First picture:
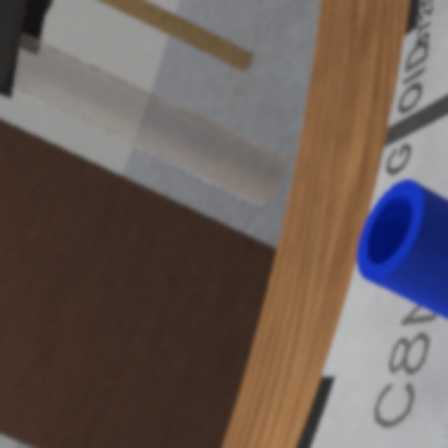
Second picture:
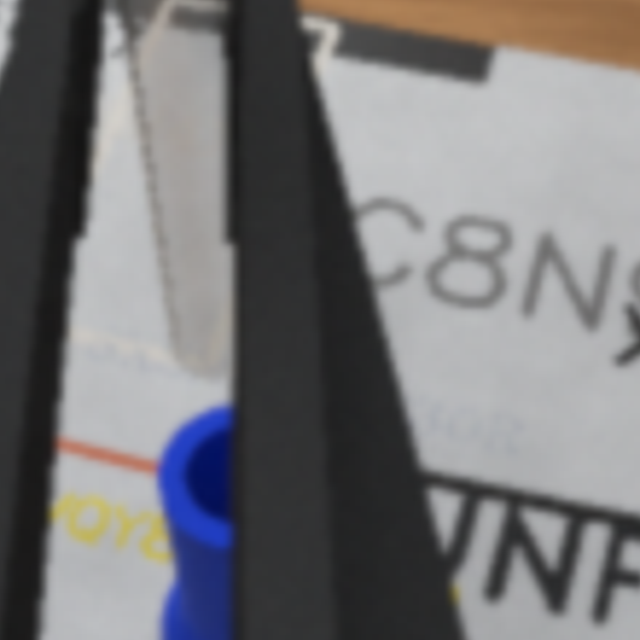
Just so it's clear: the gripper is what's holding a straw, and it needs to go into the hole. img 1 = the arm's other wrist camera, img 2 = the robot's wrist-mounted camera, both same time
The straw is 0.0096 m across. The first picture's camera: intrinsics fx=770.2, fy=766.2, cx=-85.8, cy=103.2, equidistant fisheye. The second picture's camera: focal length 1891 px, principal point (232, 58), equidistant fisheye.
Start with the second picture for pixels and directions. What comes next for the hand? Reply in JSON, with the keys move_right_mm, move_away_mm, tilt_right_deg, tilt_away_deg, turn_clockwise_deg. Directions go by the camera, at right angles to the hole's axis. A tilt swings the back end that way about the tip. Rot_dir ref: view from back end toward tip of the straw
{"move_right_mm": 1.2, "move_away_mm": -1.5, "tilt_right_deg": 0, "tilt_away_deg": 0, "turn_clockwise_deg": 0}

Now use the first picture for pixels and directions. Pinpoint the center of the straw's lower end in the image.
(270, 181)

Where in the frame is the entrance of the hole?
(389, 229)

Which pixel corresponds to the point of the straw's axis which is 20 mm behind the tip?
(173, 134)

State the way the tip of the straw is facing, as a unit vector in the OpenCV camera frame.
[0.90, 0.42, -0.10]

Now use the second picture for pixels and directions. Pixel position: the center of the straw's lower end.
(214, 343)

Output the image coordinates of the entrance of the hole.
(241, 473)

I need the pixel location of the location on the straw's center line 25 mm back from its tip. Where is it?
(197, 204)

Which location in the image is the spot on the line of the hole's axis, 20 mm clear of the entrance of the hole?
(231, 386)

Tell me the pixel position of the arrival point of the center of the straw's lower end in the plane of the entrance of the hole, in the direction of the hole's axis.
(230, 464)

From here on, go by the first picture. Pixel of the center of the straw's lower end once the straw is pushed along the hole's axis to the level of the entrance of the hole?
(384, 238)
